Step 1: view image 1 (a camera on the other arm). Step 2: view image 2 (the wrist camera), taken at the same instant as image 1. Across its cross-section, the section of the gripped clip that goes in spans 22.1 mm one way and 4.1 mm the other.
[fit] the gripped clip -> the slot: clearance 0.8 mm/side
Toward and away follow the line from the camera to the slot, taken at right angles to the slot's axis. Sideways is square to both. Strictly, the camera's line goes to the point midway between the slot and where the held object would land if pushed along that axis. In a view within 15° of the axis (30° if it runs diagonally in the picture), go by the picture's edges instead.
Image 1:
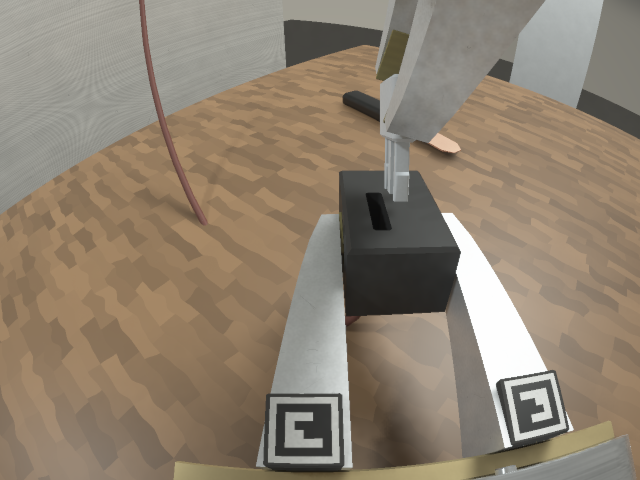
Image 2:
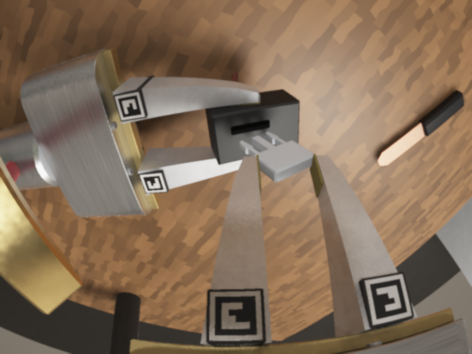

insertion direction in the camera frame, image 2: [-0.27, -0.57, 0.77]
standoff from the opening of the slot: 5.6 mm
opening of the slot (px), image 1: [377, 209]
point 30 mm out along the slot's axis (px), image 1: [383, 118]
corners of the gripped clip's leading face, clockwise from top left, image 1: [384, 187], [396, 187], [408, 201], [394, 201]

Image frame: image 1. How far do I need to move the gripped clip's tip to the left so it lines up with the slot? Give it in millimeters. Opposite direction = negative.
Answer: 5.1

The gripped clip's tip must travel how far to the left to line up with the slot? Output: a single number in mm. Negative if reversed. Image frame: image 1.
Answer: 5.1

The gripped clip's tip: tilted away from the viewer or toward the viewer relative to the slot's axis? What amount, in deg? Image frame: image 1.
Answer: toward, 16°
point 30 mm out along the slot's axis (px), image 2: [270, 152]
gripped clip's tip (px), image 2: [254, 139]
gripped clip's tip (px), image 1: [395, 194]
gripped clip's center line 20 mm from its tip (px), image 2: [276, 154]

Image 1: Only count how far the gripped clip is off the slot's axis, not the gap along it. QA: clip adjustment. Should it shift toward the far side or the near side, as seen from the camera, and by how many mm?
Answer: Near side, 1.2 mm

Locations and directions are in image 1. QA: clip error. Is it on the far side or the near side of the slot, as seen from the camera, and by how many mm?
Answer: Far side, 1.2 mm
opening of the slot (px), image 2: [250, 127]
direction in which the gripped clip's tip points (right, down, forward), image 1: [0.02, 0.94, 0.35]
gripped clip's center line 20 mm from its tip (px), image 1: [396, 130]
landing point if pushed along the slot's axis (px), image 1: [393, 209]

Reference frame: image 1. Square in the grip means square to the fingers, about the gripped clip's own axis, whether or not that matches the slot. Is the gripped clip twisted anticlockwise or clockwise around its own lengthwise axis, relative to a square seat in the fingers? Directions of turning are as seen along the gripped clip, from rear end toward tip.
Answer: anticlockwise
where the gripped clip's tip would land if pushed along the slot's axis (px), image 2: [251, 135]
